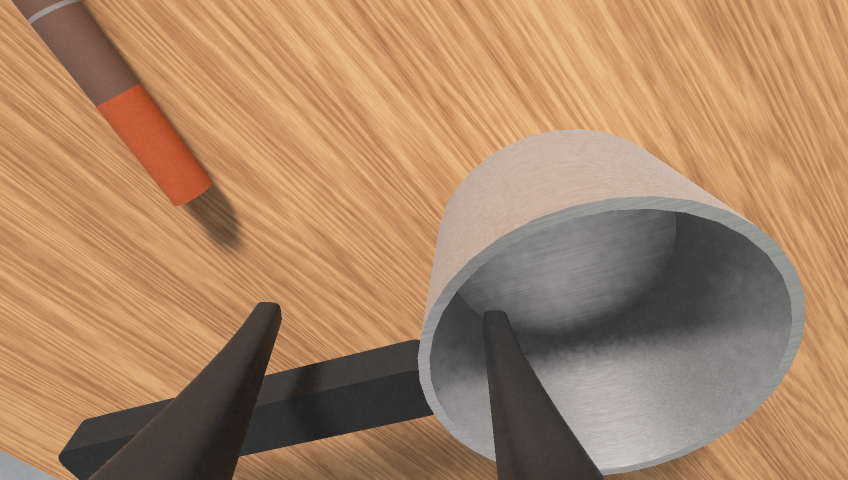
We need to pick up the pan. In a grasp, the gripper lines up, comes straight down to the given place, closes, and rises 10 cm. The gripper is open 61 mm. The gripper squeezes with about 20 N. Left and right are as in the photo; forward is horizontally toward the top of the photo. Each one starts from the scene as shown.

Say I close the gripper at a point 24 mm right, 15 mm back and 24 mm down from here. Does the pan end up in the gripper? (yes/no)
yes

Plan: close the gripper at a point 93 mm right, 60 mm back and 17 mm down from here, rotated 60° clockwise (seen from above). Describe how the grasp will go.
It's held firmly, and lifts cleanly.

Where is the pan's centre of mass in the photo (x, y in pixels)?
(543, 293)

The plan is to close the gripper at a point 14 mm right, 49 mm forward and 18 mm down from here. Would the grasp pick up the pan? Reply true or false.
false

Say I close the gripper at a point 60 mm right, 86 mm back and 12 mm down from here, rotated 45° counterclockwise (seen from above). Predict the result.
A finger hits the pan on the way in.

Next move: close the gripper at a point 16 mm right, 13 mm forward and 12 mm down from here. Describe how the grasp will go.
It swings in the fingers, since they grip too far from its center of mass.

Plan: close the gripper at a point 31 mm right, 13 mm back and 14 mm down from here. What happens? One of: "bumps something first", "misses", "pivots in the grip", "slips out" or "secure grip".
secure grip

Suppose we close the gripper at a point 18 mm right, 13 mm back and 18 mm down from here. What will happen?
It's held firmly, and lifts cleanly.
